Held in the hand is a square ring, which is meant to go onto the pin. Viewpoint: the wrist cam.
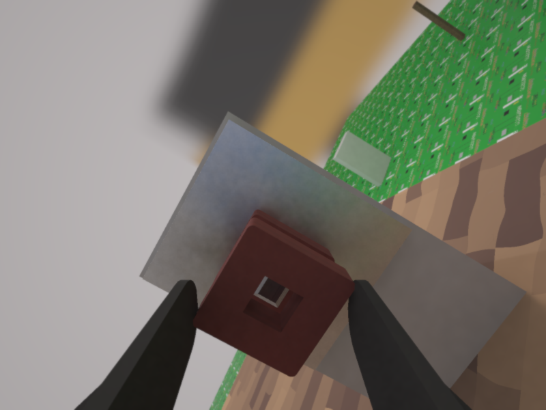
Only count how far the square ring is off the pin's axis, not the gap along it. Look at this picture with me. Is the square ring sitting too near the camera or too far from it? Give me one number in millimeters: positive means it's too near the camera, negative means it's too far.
+2.5 mm
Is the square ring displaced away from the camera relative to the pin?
No
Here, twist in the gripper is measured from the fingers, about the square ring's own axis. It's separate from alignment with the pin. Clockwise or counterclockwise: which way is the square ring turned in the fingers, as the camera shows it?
clockwise
